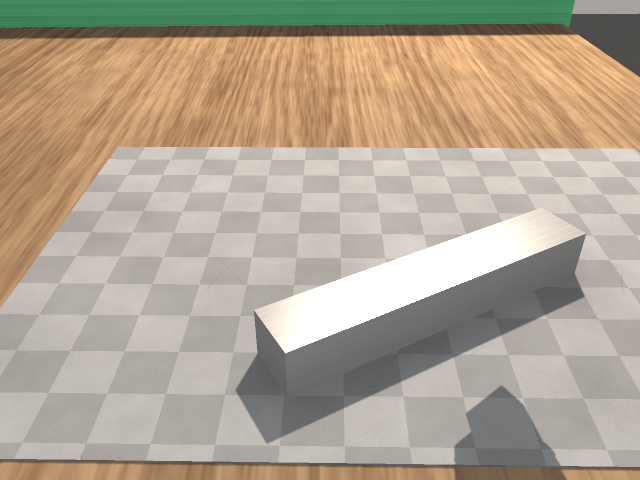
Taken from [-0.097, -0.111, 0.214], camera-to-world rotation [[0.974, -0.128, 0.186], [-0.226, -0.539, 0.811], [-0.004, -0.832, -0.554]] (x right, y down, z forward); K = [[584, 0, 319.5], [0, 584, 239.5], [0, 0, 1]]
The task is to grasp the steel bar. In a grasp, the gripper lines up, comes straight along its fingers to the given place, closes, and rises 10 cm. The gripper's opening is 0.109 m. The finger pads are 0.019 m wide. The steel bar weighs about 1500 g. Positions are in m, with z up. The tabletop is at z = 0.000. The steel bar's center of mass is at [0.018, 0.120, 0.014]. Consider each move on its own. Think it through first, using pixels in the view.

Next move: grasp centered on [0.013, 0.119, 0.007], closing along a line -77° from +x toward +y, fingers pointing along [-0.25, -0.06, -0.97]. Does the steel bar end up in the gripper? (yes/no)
Open fingertips: [372, 251] and [486, 366]
Their height above the table: 0.007 m
Way in: clear.
The fingers overlap it by 0.025 m from their tips.
Width at the pads: 0.035 m
Once gripped, the pads press on it head-on.
Weight: about 1500 g
Center of mass: [432, 289]
The pads can hold that.
Answer: yes

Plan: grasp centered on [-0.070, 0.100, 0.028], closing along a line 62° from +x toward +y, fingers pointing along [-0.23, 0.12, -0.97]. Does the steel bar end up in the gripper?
Open fingertips: [235, 406] and [308, 255]
Their height above the table: 0.028 m
Way in: clear.
The fingers overlap it by 0.004 m from their tips.
They meet a corner or a slope.
That's too steep for friction to hold.
Answer: No.
